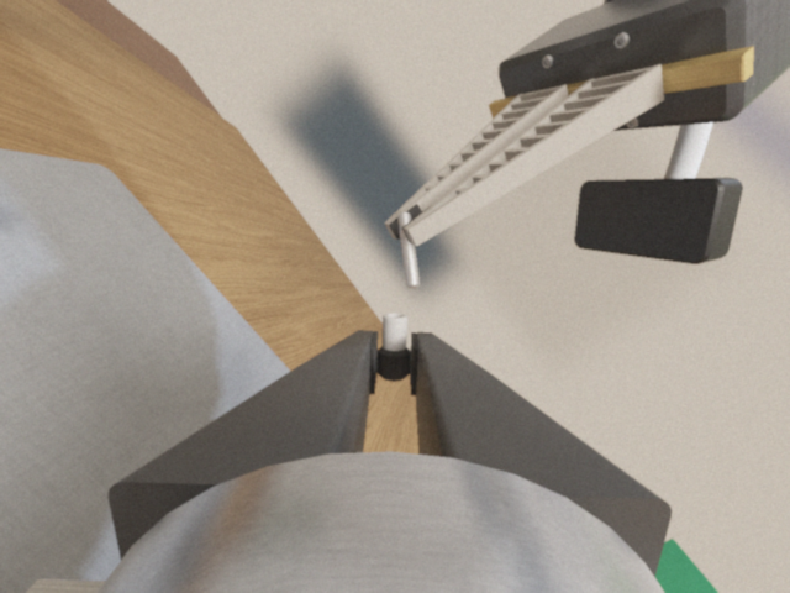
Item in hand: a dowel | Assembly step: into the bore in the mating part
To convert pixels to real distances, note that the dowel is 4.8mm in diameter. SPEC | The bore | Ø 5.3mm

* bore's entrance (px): (395, 315)
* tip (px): (413, 287)
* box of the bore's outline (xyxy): [388, 313, 402, 317]
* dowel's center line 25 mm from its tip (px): (404, 220)
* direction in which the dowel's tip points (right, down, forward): [0.12, 0.98, -0.14]
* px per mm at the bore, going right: 2.7
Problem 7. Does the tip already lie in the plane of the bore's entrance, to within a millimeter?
no
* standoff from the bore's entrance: 11.0 mm
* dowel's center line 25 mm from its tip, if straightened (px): (416, 216)
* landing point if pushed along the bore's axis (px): (412, 317)
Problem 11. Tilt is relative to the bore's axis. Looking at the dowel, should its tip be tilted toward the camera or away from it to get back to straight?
away
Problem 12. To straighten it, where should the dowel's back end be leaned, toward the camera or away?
It should be leaned toward the camera.
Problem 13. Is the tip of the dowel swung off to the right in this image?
Yes.
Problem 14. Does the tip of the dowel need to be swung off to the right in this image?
No.
